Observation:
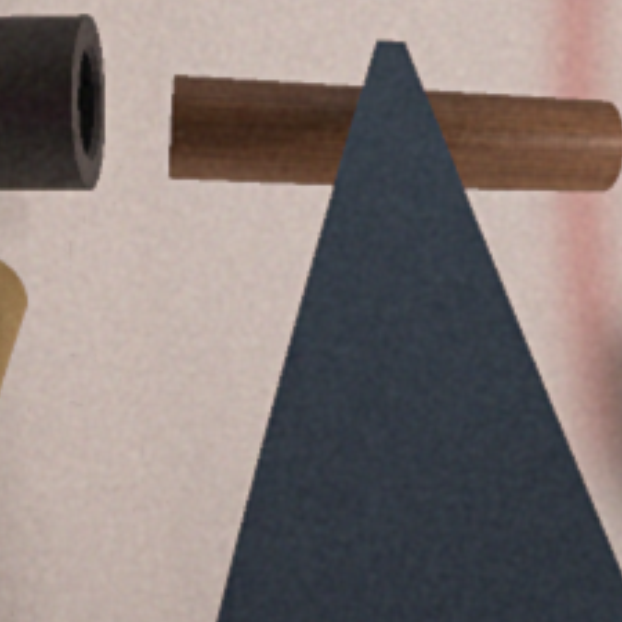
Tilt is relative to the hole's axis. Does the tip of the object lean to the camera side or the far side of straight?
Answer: It leans to the camera side, by 4°.
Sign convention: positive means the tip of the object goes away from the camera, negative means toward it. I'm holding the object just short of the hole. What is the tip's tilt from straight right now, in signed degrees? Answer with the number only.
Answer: -4
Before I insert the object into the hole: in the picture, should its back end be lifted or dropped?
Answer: Lifted
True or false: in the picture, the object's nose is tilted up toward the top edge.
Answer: True
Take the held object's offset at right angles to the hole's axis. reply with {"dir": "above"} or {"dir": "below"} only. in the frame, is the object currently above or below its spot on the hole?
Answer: {"dir": "below"}
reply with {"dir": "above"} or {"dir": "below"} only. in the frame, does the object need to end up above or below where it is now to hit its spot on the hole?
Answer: {"dir": "above"}
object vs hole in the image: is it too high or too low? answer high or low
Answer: low
